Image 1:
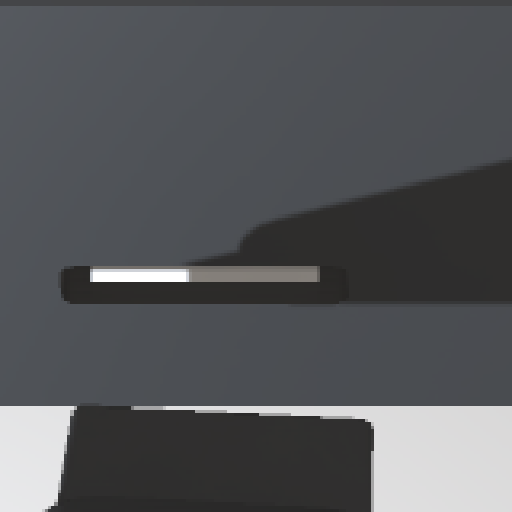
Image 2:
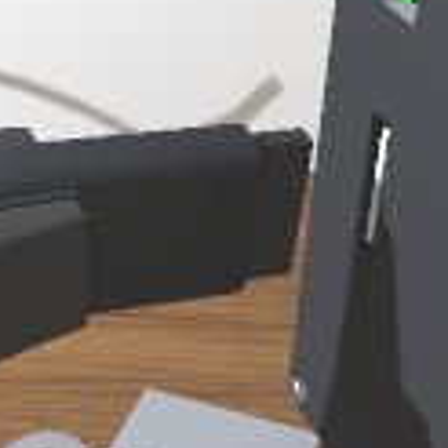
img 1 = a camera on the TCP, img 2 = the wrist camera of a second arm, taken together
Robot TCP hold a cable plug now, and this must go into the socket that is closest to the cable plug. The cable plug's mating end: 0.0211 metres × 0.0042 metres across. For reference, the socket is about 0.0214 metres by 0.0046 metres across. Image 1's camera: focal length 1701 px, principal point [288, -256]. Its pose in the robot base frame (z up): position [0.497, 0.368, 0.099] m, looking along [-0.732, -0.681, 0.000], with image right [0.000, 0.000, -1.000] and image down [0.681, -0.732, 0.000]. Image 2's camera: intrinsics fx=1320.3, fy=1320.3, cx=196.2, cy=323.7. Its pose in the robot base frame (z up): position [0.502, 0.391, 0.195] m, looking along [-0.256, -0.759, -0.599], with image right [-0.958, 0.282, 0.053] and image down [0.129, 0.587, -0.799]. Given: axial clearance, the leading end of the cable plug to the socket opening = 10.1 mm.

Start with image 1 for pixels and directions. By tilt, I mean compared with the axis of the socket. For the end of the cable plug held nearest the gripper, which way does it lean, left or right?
left
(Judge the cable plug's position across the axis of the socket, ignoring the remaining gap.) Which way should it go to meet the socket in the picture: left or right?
Left
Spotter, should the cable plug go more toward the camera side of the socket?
Yes
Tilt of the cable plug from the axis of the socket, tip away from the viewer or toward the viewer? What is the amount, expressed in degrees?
toward, 1°
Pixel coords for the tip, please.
[222, 426]
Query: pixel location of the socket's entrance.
[204, 285]
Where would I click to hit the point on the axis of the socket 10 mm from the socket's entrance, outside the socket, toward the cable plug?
[198, 407]
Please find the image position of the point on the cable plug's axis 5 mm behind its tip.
[216, 494]
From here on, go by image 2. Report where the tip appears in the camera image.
[296, 203]
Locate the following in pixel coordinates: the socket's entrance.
[371, 188]
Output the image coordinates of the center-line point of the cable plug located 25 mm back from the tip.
[119, 224]
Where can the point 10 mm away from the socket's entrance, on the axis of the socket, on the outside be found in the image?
[305, 200]
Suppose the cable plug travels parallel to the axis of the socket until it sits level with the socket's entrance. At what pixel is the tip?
[362, 190]
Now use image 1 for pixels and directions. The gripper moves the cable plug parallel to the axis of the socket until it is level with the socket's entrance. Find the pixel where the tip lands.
[227, 303]
